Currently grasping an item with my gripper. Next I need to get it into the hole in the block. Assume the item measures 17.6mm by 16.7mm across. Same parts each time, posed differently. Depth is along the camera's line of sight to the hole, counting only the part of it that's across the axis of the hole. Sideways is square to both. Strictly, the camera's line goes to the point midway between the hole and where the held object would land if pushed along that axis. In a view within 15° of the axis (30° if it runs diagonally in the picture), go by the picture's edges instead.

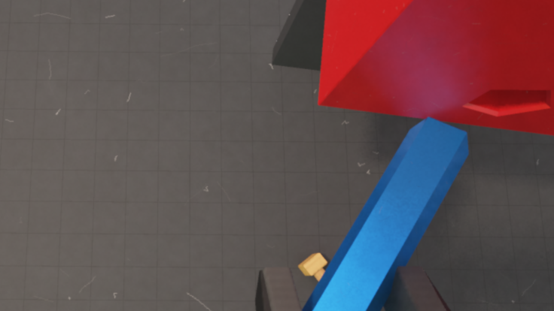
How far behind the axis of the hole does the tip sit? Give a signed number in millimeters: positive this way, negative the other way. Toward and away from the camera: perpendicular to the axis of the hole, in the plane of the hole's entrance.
+15.6
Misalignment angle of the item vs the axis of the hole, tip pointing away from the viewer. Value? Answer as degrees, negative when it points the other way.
+17
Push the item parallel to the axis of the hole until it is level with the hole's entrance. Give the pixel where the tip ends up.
(442, 124)
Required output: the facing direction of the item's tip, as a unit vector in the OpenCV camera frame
[0.56, -0.80, 0.21]

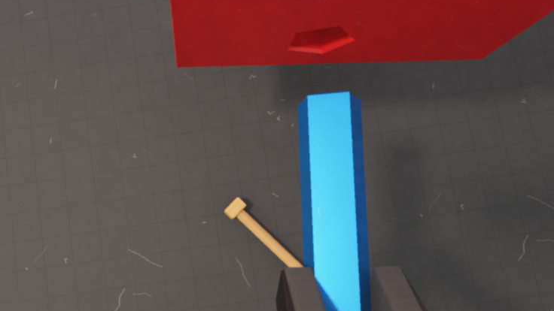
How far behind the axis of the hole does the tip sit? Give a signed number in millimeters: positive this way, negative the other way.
-4.6
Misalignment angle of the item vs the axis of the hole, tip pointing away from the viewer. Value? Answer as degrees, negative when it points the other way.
-2
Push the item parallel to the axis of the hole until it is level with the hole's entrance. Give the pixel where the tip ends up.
(324, 34)
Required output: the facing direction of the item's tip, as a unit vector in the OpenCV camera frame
[-0.01, -0.99, 0.11]

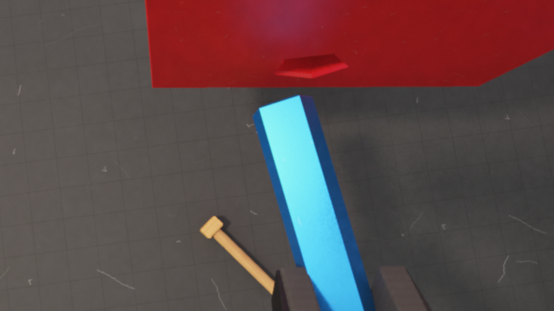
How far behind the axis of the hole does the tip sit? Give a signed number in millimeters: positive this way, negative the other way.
+3.5
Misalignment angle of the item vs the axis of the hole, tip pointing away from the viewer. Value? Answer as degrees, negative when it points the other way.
-6
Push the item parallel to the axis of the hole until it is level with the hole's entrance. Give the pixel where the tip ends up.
(279, 73)
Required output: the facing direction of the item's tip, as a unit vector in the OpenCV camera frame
[-0.27, -0.96, 0.07]

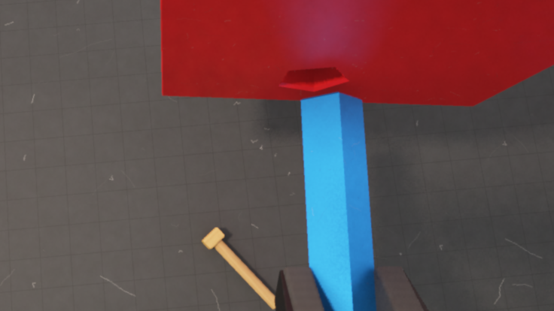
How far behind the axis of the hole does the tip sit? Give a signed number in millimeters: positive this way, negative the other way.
+3.7
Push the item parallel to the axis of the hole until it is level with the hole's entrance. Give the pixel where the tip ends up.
(327, 83)
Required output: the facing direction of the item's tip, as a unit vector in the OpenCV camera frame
[-0.01, -0.99, 0.16]

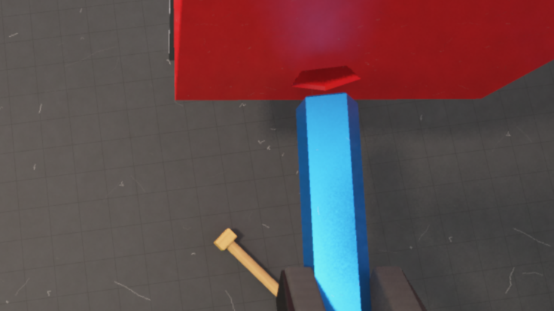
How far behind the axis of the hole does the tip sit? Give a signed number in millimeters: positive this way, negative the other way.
0.0
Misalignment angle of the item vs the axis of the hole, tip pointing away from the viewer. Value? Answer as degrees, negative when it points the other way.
0
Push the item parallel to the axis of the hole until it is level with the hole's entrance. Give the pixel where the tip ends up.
(324, 78)
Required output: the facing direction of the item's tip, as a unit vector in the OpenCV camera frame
[-0.01, -0.99, 0.16]

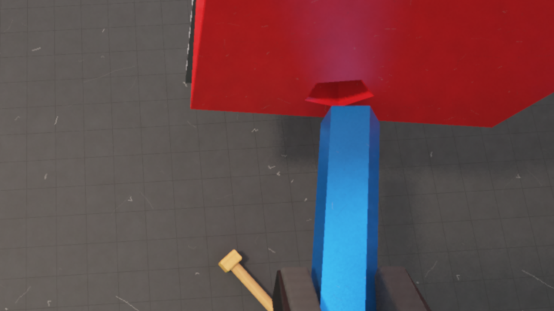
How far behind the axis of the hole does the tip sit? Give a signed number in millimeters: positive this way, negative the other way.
+8.7
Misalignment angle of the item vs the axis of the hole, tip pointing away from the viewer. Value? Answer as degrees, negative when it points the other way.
+8
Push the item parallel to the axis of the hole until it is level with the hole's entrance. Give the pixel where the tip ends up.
(349, 104)
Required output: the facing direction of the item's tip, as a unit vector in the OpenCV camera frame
[0.16, -0.92, 0.36]

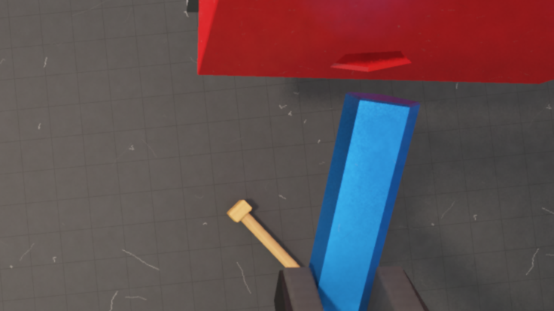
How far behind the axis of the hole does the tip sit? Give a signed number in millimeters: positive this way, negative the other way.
-7.0
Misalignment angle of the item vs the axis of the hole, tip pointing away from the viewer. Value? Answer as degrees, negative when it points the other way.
-17
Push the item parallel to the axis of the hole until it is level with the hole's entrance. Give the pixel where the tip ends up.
(384, 53)
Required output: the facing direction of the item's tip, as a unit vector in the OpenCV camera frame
[0.11, -0.94, -0.31]

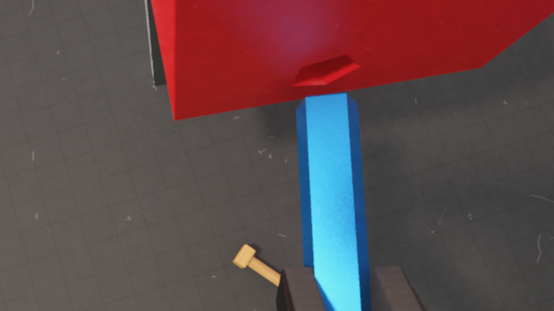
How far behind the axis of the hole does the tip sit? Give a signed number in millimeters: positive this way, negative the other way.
+4.5
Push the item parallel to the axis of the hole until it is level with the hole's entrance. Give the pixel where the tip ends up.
(320, 79)
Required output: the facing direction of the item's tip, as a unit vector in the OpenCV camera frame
[-0.01, -0.99, 0.16]
